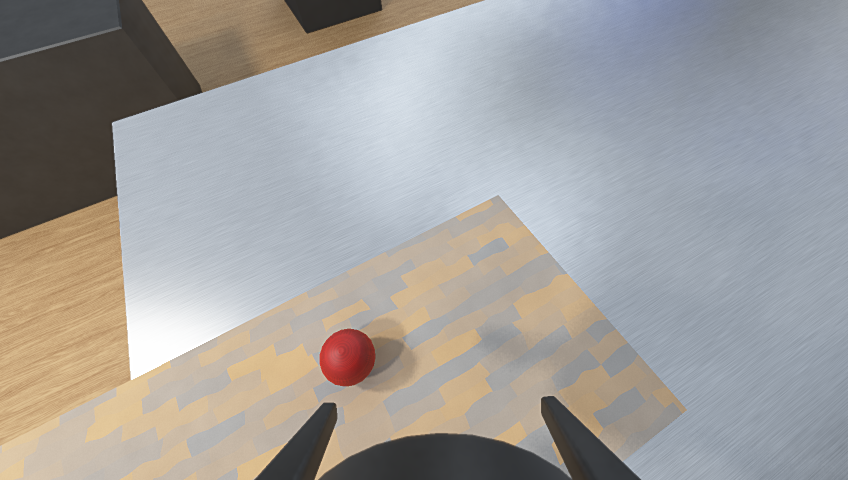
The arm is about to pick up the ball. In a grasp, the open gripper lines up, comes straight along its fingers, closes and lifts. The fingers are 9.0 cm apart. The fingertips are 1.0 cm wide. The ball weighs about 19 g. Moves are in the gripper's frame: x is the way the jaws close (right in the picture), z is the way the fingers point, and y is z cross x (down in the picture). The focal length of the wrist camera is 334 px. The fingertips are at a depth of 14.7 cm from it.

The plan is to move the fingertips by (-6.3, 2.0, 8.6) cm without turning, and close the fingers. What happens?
It's held firmly, and lifts cleanly.

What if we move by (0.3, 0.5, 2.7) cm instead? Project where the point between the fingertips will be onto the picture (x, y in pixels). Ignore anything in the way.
(442, 383)

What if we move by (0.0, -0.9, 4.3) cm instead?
(435, 344)

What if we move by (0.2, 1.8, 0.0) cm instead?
(443, 444)

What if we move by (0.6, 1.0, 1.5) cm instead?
(449, 406)

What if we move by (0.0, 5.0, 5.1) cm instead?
(438, 427)

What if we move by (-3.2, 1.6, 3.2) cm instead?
(378, 397)

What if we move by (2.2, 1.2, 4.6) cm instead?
(474, 374)
